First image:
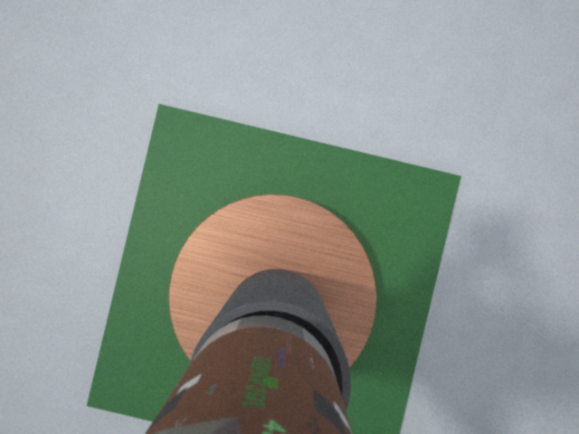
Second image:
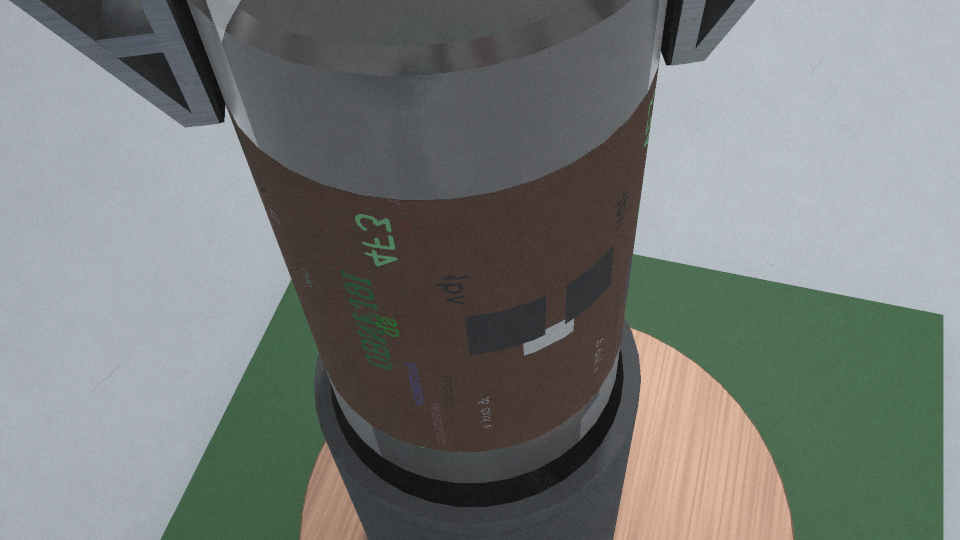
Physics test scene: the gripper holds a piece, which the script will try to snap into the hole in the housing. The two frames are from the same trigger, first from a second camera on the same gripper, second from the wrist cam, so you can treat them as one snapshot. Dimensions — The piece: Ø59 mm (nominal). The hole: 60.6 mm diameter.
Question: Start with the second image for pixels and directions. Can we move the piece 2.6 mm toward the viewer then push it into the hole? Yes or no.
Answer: Yes. It's already straight, so go ahead.
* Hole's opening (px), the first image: (269, 384)
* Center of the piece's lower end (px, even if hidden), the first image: (262, 386)
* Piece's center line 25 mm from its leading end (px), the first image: (256, 425)
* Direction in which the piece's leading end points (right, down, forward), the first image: [0.00, 0.00, 1.00]
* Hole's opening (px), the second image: (476, 366)
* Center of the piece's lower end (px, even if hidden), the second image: (474, 353)
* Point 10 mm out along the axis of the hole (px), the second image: (473, 341)
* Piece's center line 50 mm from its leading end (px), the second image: (456, 195)
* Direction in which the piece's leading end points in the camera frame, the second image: [0.05, 0.59, 0.81]
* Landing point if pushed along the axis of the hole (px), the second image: (474, 356)
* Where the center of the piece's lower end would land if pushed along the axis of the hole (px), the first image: (262, 385)
